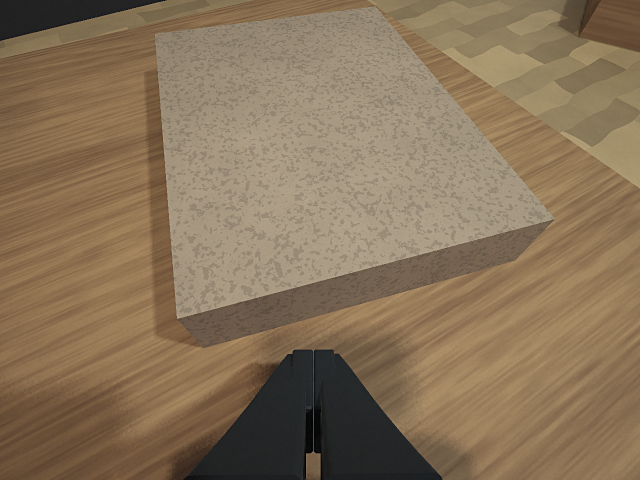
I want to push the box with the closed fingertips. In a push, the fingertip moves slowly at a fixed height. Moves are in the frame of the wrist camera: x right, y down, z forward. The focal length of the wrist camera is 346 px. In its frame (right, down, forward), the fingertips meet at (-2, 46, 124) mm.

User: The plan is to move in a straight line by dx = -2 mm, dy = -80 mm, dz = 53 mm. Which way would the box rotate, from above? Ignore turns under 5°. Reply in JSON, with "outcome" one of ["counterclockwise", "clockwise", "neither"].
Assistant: {"outcome": "neither"}
